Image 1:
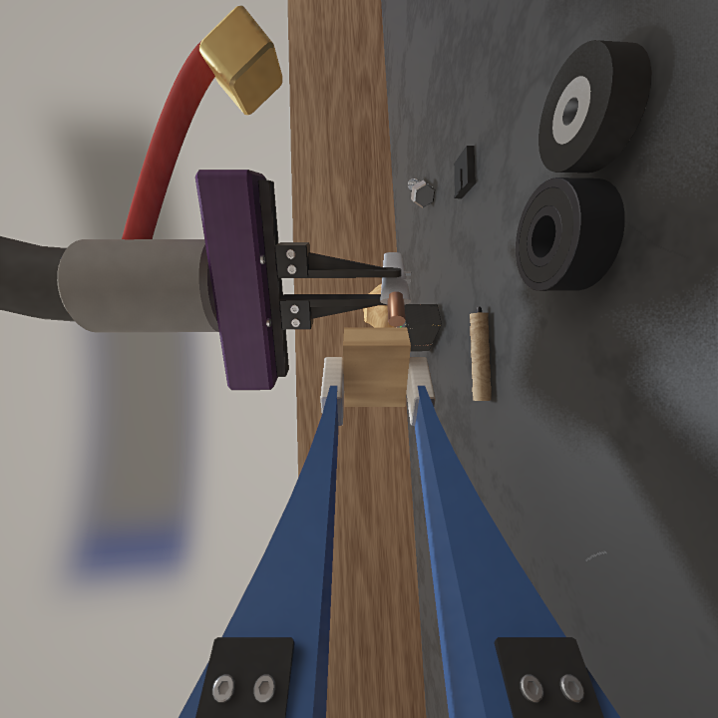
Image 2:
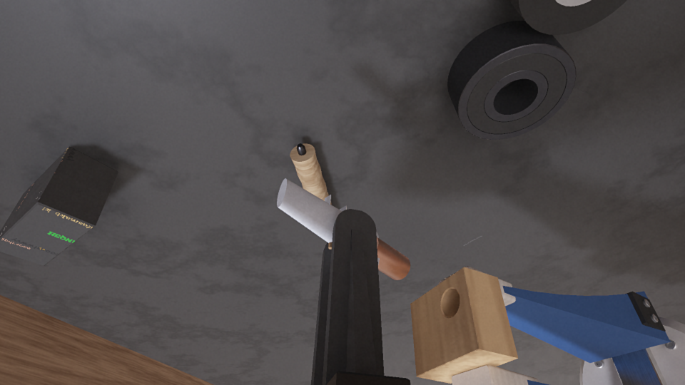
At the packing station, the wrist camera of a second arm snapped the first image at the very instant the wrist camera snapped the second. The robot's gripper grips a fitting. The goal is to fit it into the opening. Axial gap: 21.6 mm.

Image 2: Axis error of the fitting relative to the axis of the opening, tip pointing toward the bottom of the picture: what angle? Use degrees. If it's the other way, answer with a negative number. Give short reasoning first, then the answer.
Tip at [400, 268]
50 mm back along its center line: [294, 200]
If it were straight, that would be at [266, 229]
The difference has a component of 32.7 px toward the top of the picture
At about 3.27 px/mm, that's 32.7 / 3.27 = 10.0 mm
Its rear end leans asin(10.0 / 50) = 12° that way, so its tip points toward the bottom of the picture
Answer: 12
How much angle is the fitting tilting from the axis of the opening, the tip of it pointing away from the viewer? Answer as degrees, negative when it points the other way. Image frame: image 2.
16
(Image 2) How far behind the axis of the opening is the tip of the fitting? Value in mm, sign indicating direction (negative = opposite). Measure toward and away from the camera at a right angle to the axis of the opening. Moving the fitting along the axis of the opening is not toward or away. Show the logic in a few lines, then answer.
Image 2: tip at [400, 268], opening at [449, 302]
Image 1: tip at [396, 321], opening at [385, 345]
Let g be the gap along the axis, d the offset away from image 2's camera, and s the offset downward in image 2
s ≈ -7.0 mm
In image 2 it looks 18.8 mm out along the axis: 0.8 g + 0.6 d + 0.02 s = 18.8
In image 1 it looks 12.1 mm out along the axis: 0.54 g - 0.76 d - 0.36 s = 12.1
Solving: g = 21.6 mm, d = 2.8 mm
Answer: 2.8
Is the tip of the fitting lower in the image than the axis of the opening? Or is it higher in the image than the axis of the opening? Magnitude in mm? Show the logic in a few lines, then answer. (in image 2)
Tip at [400, 268], opening at [449, 302]
Gap along the axis ≈ 21.6 mm
Pushed straight in, it lands at [449, 282]
Its miss has a component of 19.1 px toward the top of the picture
Scale that way ≈ 2.74 px/mm
Offset = 19.1 / 2.74 = 7.0 mm
Answer: 7.0 mm higher
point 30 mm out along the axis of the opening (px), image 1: [382, 316]
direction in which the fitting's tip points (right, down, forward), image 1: [-0.02, 0.81, -0.58]
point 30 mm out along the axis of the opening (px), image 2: [378, 283]
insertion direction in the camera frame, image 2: [0.90, 0.31, 0.30]
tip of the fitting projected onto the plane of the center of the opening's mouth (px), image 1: [400, 342]
